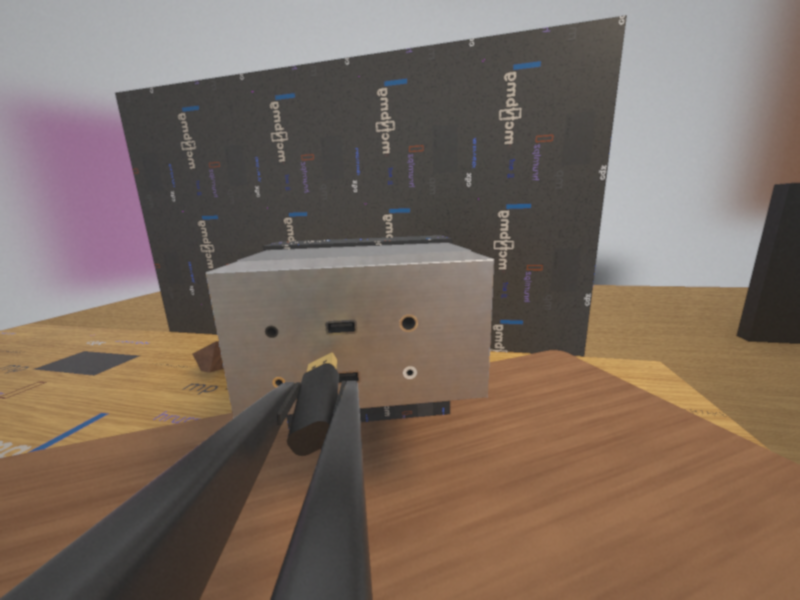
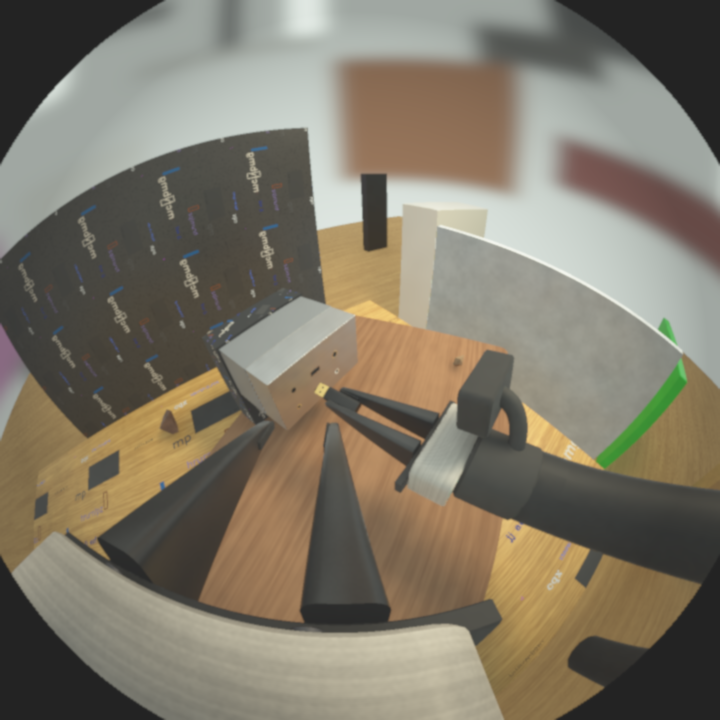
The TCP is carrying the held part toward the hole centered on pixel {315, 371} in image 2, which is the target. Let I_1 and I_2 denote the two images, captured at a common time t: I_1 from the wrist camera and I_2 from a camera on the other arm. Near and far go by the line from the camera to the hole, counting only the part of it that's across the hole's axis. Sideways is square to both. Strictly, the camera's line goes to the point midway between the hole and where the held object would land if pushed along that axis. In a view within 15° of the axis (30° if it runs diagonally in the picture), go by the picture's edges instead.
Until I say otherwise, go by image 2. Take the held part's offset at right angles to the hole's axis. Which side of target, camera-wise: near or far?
Far.
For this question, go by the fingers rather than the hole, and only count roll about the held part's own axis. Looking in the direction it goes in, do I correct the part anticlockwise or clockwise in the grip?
clockwise
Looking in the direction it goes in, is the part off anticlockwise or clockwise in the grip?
anticlockwise
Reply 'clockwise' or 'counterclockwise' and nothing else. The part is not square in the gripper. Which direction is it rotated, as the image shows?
counterclockwise
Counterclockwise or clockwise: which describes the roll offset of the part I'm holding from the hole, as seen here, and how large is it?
Counterclockwise, 24°.
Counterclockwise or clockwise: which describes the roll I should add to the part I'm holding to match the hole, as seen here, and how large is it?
Clockwise, 24°.
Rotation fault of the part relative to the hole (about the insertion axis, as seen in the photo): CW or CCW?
CCW
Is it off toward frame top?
No
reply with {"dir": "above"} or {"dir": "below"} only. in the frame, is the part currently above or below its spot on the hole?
{"dir": "below"}
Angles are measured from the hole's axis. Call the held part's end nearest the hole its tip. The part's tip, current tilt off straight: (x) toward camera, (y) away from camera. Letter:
x
